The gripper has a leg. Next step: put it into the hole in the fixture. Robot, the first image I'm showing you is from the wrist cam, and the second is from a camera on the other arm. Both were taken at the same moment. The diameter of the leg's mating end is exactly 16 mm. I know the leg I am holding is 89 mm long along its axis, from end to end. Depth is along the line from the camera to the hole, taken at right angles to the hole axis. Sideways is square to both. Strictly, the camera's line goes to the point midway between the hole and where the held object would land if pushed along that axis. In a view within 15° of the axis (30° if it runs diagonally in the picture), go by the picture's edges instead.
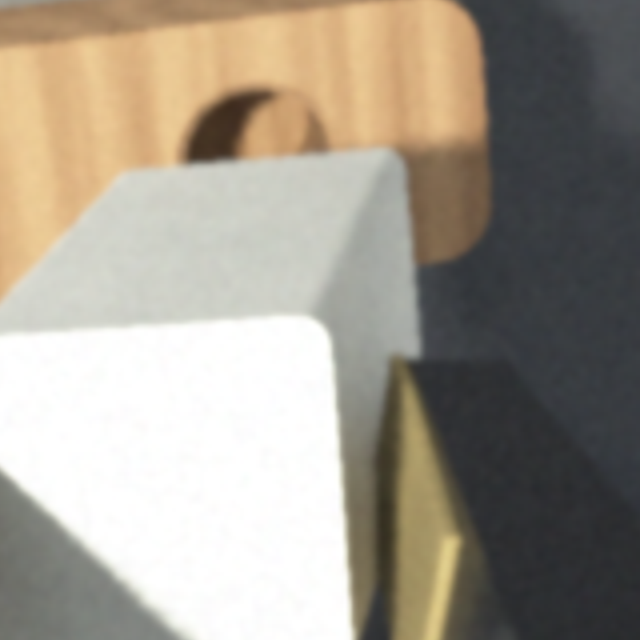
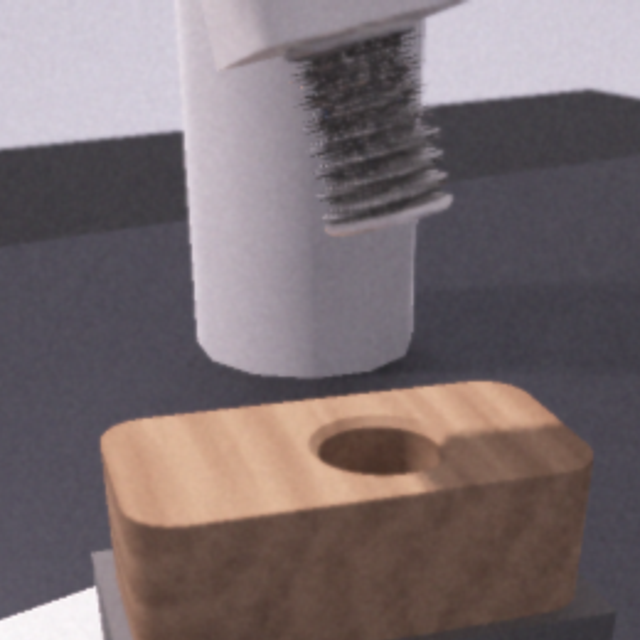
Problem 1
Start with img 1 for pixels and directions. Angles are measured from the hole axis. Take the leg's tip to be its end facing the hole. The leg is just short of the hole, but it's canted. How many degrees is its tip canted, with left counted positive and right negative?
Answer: -8°

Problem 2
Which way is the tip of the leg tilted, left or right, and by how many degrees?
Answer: Right, 8 degrees

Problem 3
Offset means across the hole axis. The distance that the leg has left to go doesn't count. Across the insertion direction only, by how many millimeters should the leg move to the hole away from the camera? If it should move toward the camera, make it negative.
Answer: -1.7 mm

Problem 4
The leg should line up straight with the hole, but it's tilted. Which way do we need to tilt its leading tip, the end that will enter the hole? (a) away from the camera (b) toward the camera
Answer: b

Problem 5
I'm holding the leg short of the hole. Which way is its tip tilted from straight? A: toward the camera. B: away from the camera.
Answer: B

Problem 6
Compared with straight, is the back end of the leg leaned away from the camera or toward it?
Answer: Toward the camera

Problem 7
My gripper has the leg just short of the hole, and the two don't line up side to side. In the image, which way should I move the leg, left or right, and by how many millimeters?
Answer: Right, 0.8 mm
